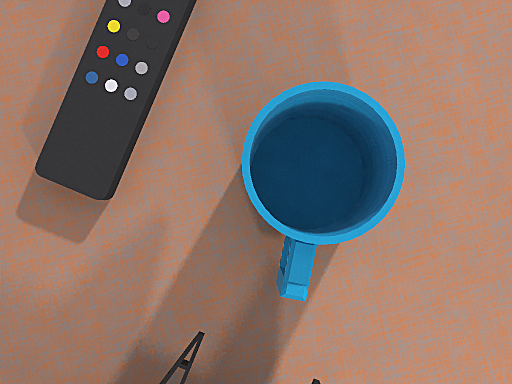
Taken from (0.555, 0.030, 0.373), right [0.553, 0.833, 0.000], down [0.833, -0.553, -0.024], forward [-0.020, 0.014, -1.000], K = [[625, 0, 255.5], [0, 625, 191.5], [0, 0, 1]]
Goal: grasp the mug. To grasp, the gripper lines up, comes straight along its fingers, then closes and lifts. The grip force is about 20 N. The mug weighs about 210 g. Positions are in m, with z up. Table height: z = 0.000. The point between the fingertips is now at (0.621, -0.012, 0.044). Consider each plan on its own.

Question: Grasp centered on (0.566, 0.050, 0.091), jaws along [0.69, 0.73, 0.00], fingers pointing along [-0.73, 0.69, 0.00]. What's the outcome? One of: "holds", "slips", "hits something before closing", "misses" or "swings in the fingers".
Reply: hits something before closing

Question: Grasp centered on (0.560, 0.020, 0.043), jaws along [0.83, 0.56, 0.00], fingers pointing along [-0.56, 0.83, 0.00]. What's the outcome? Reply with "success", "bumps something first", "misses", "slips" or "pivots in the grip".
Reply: bumps something first

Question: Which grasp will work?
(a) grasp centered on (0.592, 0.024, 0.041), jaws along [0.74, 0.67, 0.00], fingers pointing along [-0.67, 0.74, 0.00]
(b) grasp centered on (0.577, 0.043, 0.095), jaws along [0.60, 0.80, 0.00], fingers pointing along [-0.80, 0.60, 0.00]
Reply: (a)

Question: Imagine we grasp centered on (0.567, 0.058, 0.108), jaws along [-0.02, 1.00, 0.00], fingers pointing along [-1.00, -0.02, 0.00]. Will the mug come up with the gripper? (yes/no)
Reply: no

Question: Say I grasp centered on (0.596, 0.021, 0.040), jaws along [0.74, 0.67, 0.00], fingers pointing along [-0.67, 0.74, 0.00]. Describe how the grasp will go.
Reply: It's held firmly, and lifts cleanly.

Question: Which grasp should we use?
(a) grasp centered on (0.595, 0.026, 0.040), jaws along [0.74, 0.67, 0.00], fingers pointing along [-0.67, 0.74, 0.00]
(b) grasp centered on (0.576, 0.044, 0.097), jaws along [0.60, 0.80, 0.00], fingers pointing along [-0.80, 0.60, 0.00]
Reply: (a)

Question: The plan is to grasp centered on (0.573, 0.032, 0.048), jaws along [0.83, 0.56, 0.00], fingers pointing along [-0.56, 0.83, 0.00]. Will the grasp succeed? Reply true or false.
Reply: true

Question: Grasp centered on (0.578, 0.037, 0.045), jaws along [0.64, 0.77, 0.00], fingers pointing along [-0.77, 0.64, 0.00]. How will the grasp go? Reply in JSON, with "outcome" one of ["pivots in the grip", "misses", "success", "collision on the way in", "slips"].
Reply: {"outcome": "success"}
